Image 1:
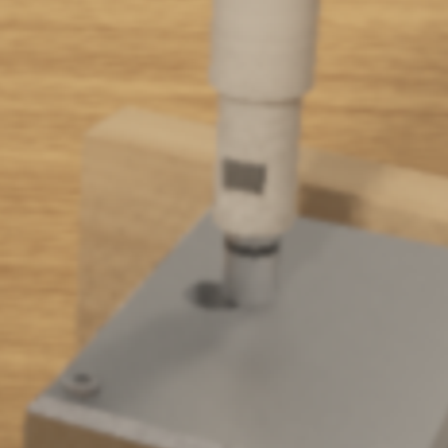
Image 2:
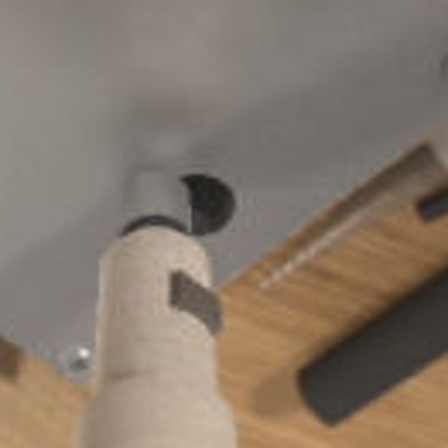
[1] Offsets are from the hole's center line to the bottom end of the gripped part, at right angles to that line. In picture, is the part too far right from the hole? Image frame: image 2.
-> No

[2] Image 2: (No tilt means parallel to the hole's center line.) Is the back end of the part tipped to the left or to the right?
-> right

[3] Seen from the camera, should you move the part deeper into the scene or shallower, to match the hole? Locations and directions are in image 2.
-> Deeper

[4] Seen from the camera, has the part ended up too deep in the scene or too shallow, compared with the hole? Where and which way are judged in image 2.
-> Too shallow

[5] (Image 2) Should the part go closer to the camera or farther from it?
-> Farther
